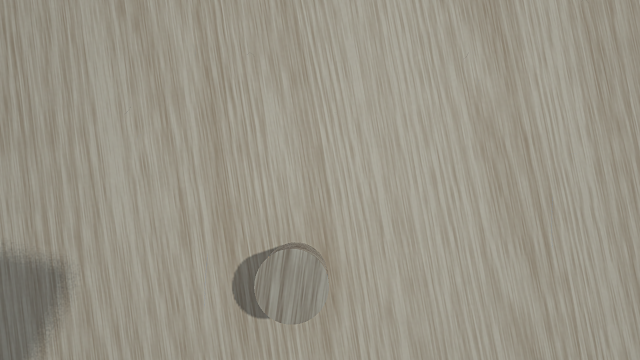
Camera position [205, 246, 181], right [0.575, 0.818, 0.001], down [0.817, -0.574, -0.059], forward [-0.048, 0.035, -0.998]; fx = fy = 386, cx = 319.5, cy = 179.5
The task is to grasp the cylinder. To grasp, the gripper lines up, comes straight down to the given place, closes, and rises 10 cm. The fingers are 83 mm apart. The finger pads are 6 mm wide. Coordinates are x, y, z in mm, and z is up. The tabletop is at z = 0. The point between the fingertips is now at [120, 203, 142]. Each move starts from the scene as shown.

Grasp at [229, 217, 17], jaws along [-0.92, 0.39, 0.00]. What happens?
It's held firmly, and lifts cleanly.

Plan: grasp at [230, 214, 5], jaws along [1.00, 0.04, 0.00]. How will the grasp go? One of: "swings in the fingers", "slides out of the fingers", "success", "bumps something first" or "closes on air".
success

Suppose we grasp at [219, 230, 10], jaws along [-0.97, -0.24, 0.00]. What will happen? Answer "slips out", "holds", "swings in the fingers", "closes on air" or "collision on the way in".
slips out

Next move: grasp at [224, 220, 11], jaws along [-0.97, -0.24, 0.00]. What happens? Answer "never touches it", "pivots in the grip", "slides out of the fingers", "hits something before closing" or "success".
success

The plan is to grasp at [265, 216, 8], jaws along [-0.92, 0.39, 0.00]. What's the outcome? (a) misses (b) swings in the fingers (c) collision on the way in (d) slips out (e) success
c

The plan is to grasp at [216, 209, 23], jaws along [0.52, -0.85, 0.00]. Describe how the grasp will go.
A finger catches its edge, and pushes it aside.
